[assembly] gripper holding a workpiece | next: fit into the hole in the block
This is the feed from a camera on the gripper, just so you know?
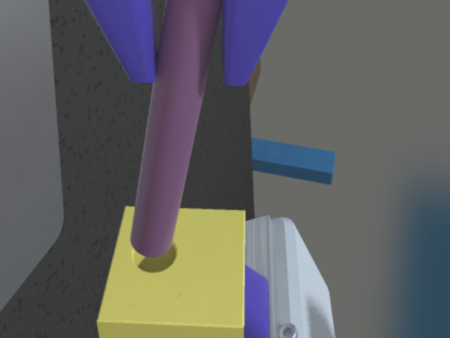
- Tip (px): x=151, y=238
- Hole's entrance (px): x=154, y=253
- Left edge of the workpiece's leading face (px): x=130, y=239
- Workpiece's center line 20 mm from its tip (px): x=166, y=154
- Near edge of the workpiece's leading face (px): x=152, y=257
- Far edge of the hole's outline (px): x=153, y=236
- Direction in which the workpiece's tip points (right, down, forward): [-0.18, 0.84, 0.52]
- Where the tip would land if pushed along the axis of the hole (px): x=155, y=286
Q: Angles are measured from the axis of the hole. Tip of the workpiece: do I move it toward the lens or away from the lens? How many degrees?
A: Toward the lens, 4°
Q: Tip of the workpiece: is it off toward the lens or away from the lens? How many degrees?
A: Away from the lens, 4°
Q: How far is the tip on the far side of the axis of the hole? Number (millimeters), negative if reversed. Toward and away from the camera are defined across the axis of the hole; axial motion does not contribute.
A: -7
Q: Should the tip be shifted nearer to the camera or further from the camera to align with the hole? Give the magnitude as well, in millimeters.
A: 7 mm further
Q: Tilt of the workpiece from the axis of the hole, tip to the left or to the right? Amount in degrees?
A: 10° left
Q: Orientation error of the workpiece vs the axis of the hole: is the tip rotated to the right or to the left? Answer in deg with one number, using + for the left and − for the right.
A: 10
